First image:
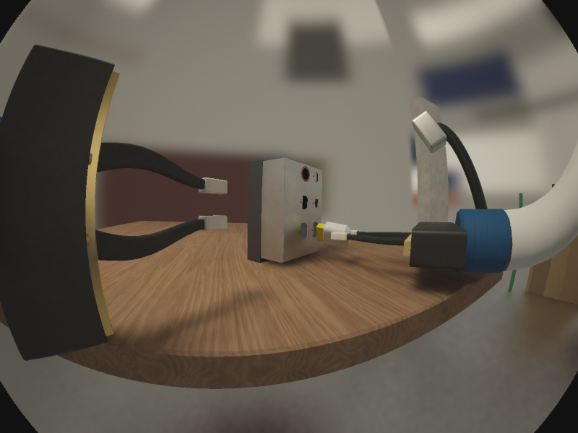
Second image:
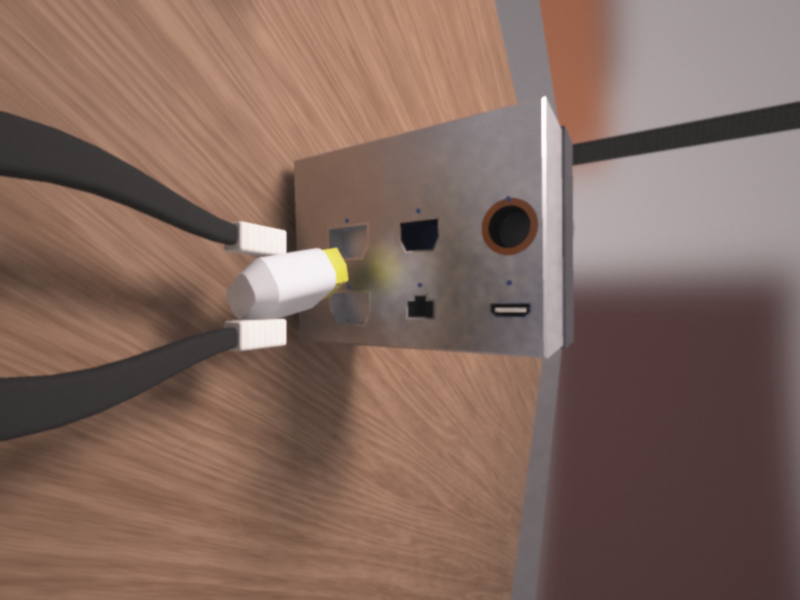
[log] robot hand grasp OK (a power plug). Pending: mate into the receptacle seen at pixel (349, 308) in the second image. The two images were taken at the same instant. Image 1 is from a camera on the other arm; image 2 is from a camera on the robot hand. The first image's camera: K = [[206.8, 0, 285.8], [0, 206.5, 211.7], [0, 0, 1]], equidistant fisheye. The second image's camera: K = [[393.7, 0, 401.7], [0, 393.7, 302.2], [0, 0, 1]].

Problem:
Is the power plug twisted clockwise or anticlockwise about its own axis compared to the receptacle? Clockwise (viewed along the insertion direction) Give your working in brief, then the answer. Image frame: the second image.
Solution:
Across its tip, its midline runs from (324, 261) to (339, 288)
Matched to the receptacle, that would run from (328, 258) to (334, 290)
So it's rolled about 28° anticlockwise
So: anticlockwise
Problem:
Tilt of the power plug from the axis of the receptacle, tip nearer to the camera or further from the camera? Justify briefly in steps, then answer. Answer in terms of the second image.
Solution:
Tip at (331, 274)
30 mm back along its center line: (271, 289)
If it were straight, that would be at (276, 273)
The difference has a component of 7.5 px further from the camera
At about 1.9 px/mm, that's 7.5 / 1.9 = 3.9 mm
Its tail end leans asin(3.9 / 30) = 7° that way, so its tip points nearer to the camera
So: nearer
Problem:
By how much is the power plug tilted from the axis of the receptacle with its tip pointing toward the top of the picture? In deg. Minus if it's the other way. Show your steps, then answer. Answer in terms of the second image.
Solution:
Tip at (331, 274)
30 mm back along its center line: (271, 289)
If it were straight, that would be at (276, 273)
The difference has a component of 15.5 px toward the bottom of the picture
At about 2.74 px/mm, that's 15.5 / 2.74 = 5.7 mm
Its tail end leans asin(5.7 / 30) = 11° that way, so its tip points toward the top of the picture
So: 11
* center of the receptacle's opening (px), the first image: (315, 229)
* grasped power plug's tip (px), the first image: (318, 230)
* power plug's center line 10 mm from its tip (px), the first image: (325, 232)
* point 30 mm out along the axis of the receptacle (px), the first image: (335, 231)
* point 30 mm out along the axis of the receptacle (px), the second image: (301, 312)
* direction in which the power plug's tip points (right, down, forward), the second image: [0.60, -0.23, 0.76]
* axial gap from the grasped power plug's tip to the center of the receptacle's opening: 12.1 mm
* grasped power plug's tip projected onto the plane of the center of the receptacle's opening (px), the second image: (349, 275)
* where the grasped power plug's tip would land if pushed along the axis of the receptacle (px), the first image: (310, 230)
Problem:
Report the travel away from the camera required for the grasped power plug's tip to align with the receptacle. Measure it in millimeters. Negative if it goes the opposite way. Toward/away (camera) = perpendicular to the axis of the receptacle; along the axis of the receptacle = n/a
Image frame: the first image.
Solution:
15.0
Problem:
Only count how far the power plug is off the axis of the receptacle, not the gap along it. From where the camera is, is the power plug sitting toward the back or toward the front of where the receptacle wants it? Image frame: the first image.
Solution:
front
